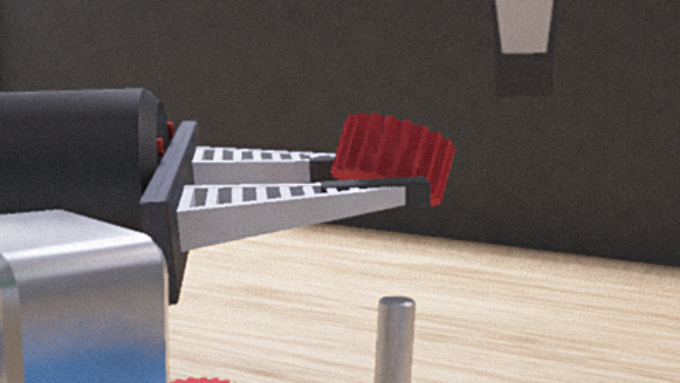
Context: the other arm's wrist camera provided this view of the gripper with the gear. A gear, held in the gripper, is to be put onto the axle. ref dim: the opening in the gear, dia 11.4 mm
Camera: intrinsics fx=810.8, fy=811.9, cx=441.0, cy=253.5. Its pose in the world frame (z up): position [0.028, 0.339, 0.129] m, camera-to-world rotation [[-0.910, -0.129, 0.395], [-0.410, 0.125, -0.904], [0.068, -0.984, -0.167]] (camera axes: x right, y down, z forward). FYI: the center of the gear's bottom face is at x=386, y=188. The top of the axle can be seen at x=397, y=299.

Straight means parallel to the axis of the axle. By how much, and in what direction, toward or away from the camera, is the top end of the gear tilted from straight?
17° away from the camera

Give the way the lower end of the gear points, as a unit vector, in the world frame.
[0.05, 0.35, -0.93]

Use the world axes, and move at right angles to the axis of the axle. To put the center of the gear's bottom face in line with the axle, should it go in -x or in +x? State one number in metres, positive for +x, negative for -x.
-0.0127

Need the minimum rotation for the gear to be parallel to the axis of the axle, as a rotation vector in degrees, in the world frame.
[-21, 3, 0]

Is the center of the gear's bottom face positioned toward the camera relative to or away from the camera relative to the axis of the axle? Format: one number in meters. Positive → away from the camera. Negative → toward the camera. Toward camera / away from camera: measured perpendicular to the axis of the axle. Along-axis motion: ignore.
+0.0174

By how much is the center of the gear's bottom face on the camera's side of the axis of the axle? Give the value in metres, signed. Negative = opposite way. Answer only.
-0.0174

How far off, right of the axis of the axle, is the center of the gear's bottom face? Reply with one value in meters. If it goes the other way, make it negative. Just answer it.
-0.0053

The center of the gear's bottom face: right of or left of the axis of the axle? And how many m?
left, 0.0053 m

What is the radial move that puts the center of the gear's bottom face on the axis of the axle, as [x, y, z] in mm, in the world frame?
[-12.7, 13.0, 0.0]
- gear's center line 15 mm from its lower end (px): x=398, y=142
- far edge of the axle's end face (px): x=397, y=295
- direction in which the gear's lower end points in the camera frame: [-0.25, 0.96, -0.14]
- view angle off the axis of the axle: 77°
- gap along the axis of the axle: 0.0304 m
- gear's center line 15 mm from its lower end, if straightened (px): x=388, y=138
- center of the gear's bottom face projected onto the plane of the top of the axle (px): x=380, y=285
